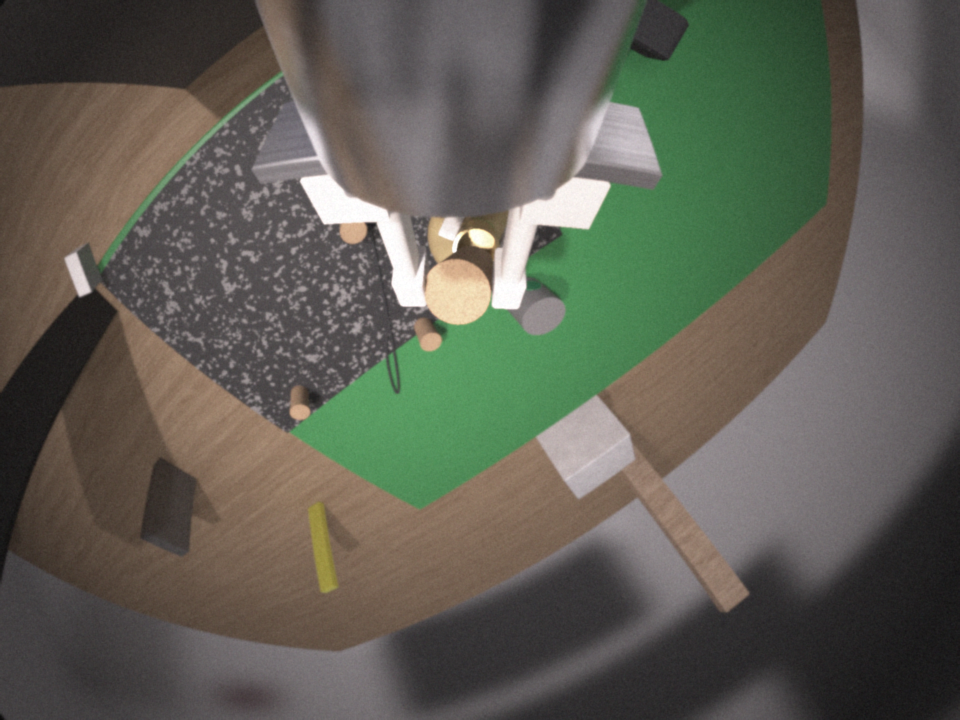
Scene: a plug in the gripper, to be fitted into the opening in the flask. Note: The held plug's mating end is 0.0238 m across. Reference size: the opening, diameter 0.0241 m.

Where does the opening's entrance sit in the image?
(476, 249)
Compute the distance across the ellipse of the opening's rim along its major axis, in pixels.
41 px
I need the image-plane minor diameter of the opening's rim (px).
39 px
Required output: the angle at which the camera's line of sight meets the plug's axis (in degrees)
16 degrees
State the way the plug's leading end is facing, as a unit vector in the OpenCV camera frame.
[0.11, -0.46, 0.88]
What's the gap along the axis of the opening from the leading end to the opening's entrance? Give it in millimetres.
Unclear when looking along the axis: roughly 43 to 67 mm. A side view would settle it.
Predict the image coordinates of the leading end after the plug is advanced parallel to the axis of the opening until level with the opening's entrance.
(472, 249)
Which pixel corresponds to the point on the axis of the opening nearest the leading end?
(476, 269)
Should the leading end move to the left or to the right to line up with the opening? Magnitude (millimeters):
Right, 2.3 mm
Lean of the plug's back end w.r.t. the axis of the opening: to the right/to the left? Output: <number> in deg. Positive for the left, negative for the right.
8
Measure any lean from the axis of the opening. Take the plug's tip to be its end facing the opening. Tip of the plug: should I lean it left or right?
Left.
